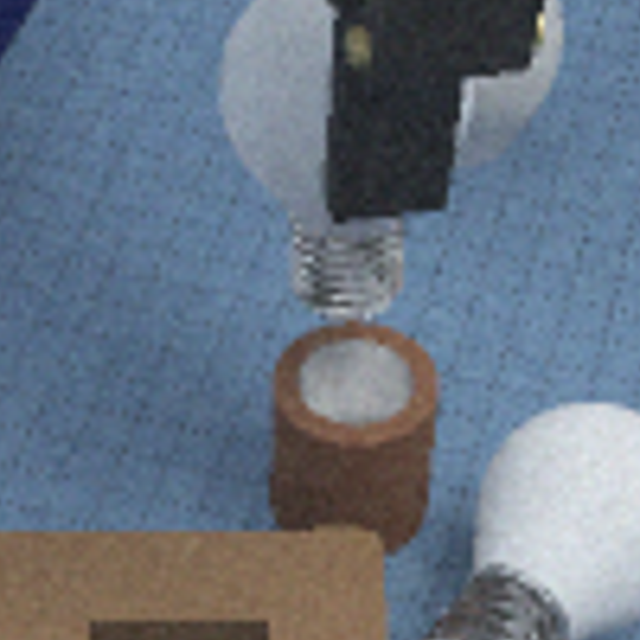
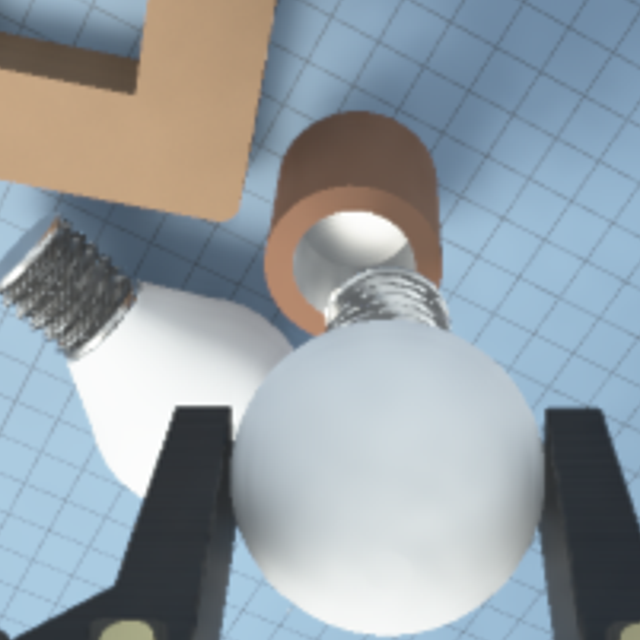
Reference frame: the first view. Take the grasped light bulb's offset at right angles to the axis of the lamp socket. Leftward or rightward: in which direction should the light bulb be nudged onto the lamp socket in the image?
Rightward
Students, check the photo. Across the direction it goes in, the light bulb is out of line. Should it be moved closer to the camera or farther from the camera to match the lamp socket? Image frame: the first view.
Closer
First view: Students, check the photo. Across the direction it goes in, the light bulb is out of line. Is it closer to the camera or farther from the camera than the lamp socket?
Farther
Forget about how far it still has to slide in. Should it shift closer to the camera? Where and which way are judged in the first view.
Yes
